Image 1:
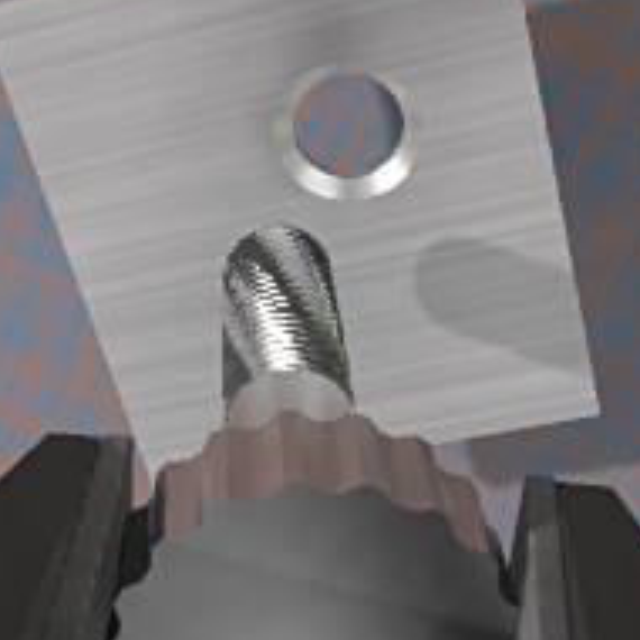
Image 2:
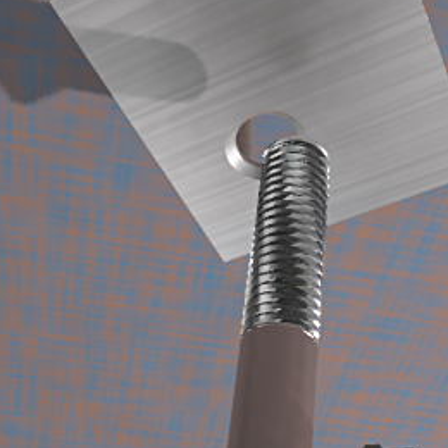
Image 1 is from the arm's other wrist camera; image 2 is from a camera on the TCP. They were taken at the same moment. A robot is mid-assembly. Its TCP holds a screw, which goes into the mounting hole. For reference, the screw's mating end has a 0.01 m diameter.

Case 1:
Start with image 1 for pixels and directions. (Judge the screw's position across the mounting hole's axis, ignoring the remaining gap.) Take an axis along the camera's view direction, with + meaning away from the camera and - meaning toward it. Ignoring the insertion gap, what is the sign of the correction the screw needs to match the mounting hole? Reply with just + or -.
-
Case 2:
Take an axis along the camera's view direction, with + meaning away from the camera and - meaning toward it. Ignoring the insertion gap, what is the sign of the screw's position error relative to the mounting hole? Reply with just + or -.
+
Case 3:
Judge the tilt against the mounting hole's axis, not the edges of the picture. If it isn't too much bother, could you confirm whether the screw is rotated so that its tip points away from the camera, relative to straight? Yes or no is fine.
Yes
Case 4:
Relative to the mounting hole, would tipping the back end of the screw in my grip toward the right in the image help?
No
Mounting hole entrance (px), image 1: [347, 132]
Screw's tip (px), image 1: [276, 274]
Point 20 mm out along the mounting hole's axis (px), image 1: [336, 228]
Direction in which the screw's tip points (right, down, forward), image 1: [0.00, -0.49, 0.87]
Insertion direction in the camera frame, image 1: [0.11, -0.59, 0.80]
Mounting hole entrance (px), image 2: [267, 146]
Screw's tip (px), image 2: [296, 160]
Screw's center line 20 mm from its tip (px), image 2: [286, 267]
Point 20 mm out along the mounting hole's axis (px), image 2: [267, 225]
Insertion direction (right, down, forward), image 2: [0.00, -0.73, 0.69]
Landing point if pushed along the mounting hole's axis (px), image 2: [294, 103]
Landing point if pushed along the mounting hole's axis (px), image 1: [288, 202]
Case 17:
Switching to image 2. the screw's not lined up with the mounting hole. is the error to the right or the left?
to the right
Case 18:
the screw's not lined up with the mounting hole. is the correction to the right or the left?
to the left
